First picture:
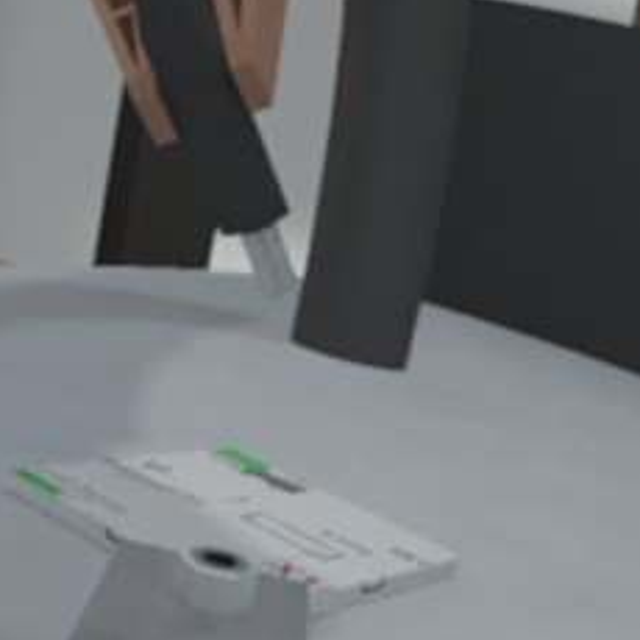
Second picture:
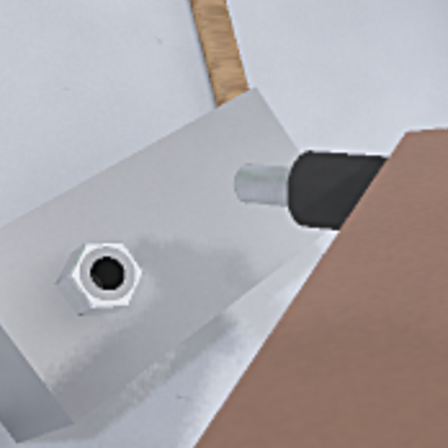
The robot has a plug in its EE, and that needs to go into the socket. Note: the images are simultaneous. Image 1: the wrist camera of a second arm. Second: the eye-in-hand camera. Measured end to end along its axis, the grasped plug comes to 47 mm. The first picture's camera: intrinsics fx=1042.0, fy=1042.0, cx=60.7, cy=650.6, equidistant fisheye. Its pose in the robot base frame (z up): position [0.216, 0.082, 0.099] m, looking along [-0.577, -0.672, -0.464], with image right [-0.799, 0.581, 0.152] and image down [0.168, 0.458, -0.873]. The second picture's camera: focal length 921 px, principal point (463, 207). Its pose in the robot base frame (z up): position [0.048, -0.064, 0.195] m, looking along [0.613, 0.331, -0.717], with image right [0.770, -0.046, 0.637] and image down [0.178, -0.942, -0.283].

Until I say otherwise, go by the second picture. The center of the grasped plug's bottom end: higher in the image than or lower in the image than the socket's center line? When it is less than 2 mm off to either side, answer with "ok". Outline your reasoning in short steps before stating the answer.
Tip at (241, 182), socket at (107, 273)
Gap along the axis ≈ 43.4 mm
Pushed straight in, it lands at (126, 258)
Its miss has a component of 18.6 px up in the image
Scale that way ≈ 5.61 px/mm
Offset = 18.6 / 5.61 = 3.3 mm
Answer: higher
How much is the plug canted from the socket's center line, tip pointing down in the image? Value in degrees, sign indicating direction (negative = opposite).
-13
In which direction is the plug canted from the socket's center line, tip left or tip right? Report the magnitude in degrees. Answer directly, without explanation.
29° left
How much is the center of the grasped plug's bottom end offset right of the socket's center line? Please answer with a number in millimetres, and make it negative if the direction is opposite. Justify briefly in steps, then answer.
Tip at (241, 182), socket at (107, 273)
Gap along the axis ≈ 43.4 mm
Pushed straight in, it lands at (126, 258)
Its miss has a component of 16.2 px right
Scale that way ≈ 5.87 px/mm
Offset = 16.2 / 5.87 = 2.8 mm
Answer: 2.8
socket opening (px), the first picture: (219, 559)
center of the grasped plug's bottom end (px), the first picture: (281, 293)
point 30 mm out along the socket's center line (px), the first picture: (261, 376)
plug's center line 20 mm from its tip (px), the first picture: (232, 163)
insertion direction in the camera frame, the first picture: [-0.15, 0.87, 0.46]
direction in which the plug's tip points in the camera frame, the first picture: [0.40, 0.77, 0.49]
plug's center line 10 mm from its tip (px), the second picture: (302, 188)
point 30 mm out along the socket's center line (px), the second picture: (180, 226)
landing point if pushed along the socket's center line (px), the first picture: (220, 569)
